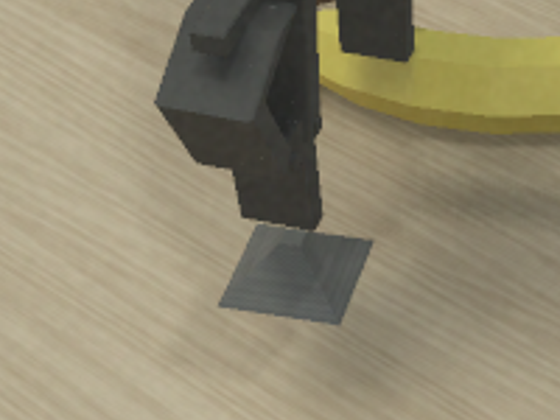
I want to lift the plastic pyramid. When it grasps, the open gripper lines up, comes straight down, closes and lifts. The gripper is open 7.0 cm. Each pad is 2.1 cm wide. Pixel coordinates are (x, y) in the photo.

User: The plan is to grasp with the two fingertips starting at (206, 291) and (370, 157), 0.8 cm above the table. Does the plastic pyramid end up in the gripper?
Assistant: No.
